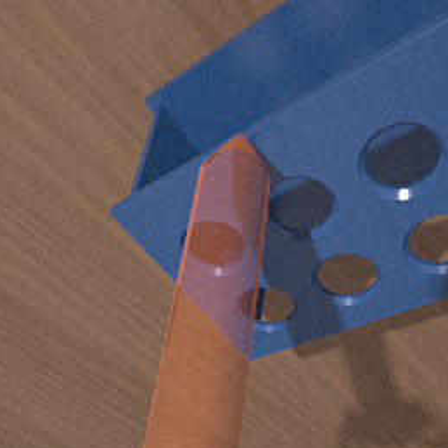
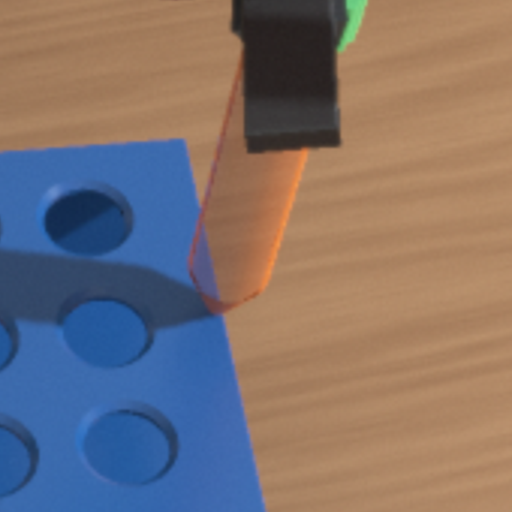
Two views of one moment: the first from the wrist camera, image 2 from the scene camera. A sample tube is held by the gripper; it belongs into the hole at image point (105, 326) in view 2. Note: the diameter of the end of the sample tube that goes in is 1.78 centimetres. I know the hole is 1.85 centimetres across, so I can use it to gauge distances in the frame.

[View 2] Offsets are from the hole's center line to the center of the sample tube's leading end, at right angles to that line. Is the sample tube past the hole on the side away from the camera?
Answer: Yes
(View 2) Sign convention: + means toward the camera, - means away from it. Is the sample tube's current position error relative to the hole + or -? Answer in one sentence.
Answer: The error is -.
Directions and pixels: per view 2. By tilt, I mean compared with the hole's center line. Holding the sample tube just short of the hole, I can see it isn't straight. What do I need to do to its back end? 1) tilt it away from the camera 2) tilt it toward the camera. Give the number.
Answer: 1
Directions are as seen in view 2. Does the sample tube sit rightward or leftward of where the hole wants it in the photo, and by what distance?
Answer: Rightward, 23 mm
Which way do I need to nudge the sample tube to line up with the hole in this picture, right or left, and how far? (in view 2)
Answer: Left, 23 mm
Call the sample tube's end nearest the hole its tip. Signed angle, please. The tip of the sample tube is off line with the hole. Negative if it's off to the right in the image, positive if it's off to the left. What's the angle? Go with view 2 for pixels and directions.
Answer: 2°
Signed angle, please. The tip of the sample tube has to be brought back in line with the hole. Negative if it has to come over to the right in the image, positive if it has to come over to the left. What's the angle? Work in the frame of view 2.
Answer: -2°
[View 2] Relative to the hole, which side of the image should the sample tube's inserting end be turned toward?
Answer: Right
